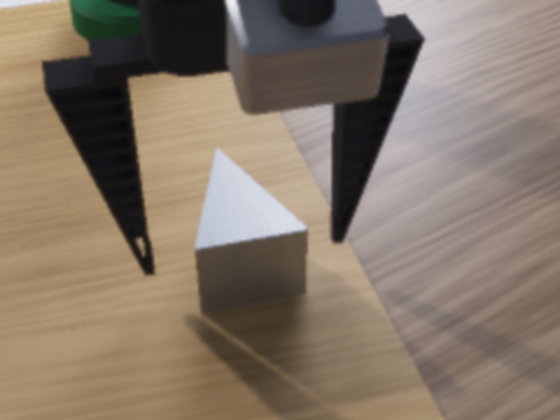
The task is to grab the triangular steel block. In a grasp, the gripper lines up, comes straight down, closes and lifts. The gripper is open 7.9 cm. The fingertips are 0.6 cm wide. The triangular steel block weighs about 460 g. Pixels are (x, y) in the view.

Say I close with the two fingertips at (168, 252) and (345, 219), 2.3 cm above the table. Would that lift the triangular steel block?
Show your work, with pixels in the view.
Way in: clear.
The fingers overlap it by 1.3 cm from their tips.
Width at the pads: 3.7 cm
Once gripped, the pads press on it about 20° from head-on.
Weight: about 460 g
Center of mass: (240, 238), 0.6 cm horizontally from the middle of where it's gripped
The pads can hold that.
Answer: Yes.
